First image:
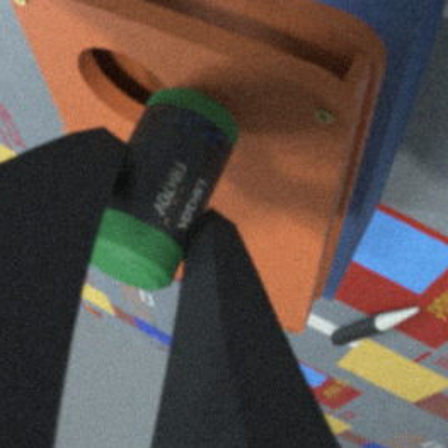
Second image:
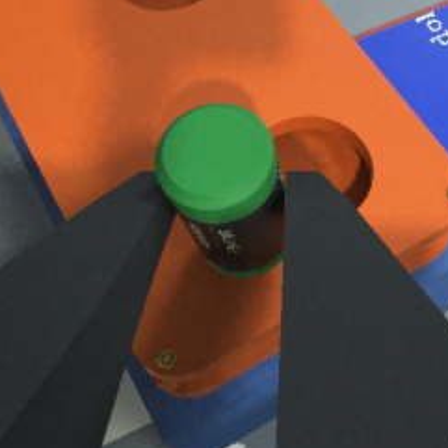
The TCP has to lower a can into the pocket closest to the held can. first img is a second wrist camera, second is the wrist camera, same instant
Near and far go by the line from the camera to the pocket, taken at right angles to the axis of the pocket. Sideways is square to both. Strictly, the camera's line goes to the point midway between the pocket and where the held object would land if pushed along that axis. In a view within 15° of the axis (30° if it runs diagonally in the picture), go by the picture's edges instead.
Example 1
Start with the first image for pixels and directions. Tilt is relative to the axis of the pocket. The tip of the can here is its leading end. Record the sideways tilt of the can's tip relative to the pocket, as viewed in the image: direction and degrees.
Left, 6°
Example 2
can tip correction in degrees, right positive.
6
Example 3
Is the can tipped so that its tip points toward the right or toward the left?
Its tip points toward the left.
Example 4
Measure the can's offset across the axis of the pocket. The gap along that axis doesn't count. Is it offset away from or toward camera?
Toward
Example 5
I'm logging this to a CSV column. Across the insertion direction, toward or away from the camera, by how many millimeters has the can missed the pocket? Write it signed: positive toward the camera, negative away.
17.5
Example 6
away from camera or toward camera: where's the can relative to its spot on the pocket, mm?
toward camera, 17.5 mm
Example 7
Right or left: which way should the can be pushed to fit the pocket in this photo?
It should be pushed to the left.
